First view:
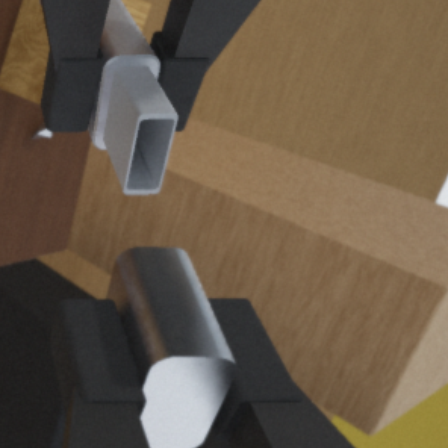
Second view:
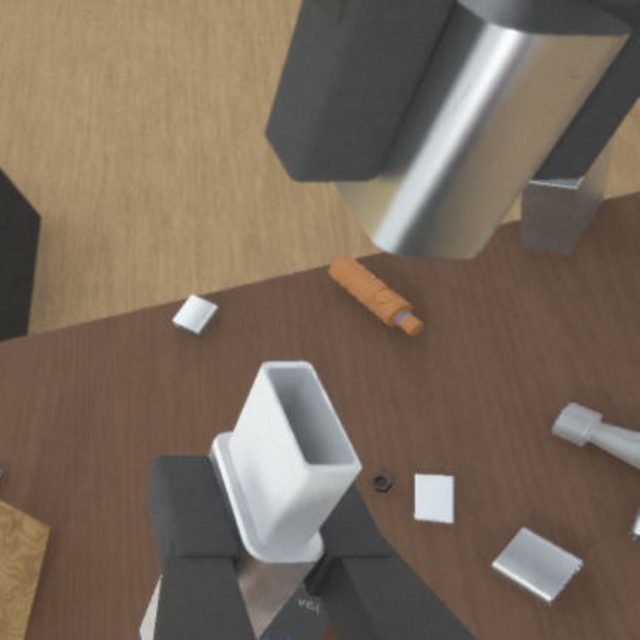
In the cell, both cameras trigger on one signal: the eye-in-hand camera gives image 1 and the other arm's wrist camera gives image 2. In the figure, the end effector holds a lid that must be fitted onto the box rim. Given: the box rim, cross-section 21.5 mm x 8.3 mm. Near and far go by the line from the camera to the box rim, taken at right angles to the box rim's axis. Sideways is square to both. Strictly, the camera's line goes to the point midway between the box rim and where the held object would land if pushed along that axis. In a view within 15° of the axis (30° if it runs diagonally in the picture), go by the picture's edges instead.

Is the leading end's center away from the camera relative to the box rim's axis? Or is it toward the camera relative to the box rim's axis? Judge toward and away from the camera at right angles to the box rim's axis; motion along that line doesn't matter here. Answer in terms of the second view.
Away
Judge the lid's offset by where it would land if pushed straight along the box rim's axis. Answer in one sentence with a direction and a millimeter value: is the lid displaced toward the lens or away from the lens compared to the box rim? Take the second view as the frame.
It is displaced 15.5 mm away from the lens.
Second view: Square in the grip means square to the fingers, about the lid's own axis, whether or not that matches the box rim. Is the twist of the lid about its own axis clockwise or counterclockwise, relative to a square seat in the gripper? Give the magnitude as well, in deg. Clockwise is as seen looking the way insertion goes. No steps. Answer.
0°
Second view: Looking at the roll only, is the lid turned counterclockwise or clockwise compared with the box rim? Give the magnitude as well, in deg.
Clockwise, 2°
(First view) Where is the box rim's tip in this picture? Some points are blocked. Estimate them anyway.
(149, 155)
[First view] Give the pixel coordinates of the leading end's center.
(140, 295)
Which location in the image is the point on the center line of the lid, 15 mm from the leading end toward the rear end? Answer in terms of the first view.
(160, 355)
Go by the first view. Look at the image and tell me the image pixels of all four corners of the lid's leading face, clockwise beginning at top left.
(118, 245), (193, 246), (159, 339), (94, 338)
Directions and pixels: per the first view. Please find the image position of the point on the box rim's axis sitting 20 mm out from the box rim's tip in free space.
(177, 213)
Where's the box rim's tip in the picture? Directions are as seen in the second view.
(308, 412)
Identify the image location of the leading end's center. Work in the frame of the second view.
(391, 199)
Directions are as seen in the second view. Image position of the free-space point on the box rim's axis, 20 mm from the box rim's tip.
(360, 316)
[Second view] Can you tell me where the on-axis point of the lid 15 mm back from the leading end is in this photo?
(448, 89)
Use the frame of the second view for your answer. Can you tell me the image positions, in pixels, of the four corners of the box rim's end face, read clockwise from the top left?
(259, 362), (309, 361), (364, 471), (306, 473)
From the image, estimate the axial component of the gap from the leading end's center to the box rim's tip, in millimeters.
28.4 mm
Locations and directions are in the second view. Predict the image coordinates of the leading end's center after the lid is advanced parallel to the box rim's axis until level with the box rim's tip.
(318, 345)
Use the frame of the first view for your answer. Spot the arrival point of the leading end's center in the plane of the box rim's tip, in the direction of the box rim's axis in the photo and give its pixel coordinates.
(108, 206)
